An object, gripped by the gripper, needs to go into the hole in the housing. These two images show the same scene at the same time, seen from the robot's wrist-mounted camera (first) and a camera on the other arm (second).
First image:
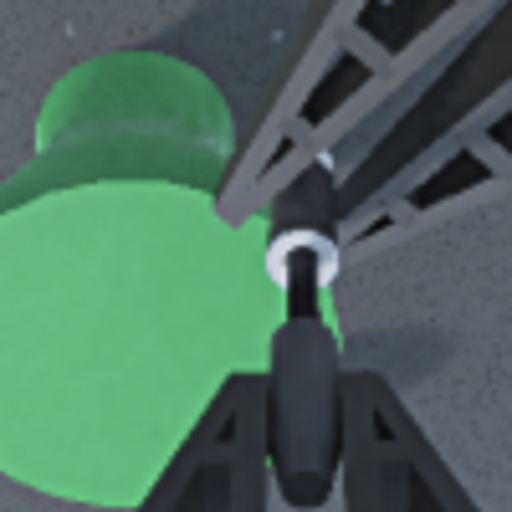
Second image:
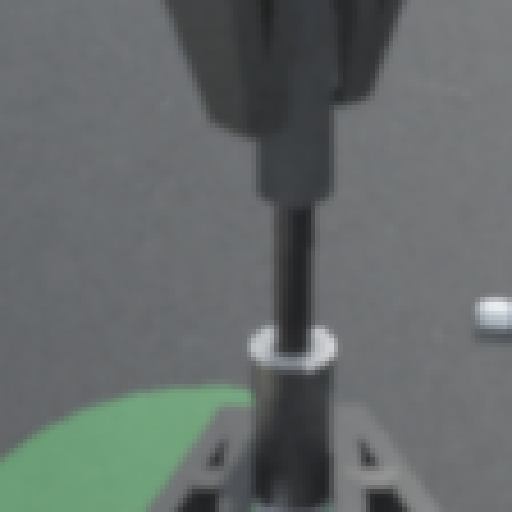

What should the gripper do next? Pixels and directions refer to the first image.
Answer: It's lined up and straight, so push it straight in.
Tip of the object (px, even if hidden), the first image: x=302, y=261
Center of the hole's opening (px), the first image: x=302, y=261
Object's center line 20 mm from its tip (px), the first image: x=304, y=356
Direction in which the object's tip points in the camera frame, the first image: [-0.01, -0.53, 0.85]
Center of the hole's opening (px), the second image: x=292, y=346
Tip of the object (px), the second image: x=293, y=346
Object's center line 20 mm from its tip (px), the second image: x=294, y=171
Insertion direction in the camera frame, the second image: [0.00, 0.84, 0.54]
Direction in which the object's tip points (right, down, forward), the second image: [0.00, 0.84, 0.54]
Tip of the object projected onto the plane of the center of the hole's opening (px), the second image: x=293, y=347
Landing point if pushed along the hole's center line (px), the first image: x=302, y=260
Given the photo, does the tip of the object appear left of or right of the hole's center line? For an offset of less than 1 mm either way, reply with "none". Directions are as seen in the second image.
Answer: none
